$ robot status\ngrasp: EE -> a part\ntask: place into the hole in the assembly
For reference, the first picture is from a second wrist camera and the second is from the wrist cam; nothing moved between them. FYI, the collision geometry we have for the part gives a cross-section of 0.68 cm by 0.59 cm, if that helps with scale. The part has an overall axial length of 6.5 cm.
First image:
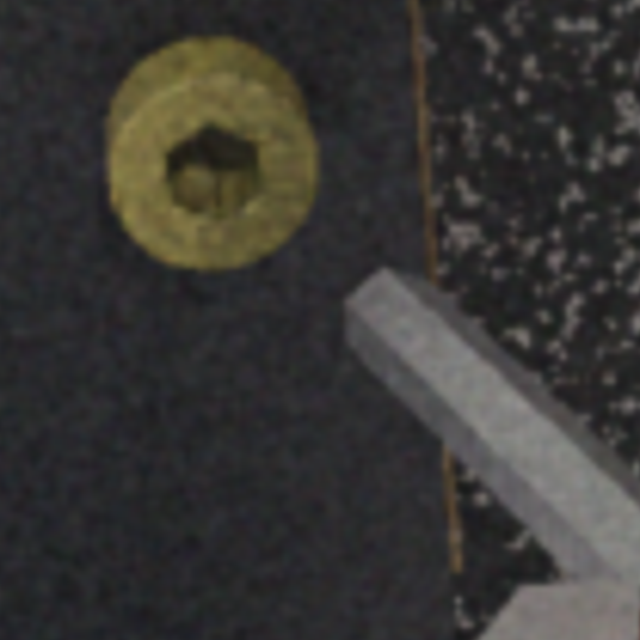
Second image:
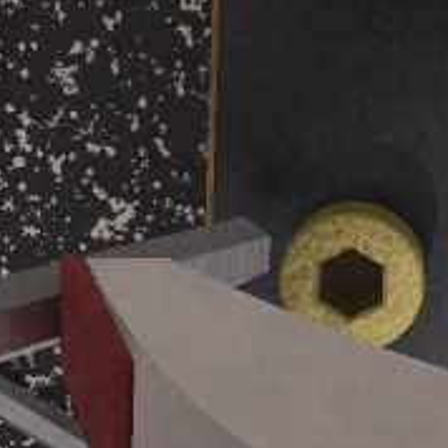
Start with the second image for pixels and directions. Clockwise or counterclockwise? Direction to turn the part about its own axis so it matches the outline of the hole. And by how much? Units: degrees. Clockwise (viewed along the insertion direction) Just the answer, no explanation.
0°
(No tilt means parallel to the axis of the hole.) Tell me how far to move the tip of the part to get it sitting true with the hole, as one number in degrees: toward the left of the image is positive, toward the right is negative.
16°
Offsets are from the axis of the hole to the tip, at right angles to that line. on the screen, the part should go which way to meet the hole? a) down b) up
a
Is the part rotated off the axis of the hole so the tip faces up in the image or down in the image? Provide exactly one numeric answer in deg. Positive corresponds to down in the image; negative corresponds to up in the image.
2
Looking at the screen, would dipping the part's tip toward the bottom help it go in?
No
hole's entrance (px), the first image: (214, 176)
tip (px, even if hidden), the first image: (385, 309)
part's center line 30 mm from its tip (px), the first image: (592, 510)
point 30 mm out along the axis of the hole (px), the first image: (244, 354)
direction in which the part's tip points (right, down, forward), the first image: [-0.53, -0.51, 0.68]
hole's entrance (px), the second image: (350, 283)
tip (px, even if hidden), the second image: (243, 250)
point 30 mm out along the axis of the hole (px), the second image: (336, 341)
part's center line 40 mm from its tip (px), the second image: (61, 301)
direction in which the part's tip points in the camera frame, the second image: [0.53, -0.10, 0.84]
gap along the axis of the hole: 15 mm
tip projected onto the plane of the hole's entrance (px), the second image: (256, 228)
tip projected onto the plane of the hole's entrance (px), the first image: (360, 227)
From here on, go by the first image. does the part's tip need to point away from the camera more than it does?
yes
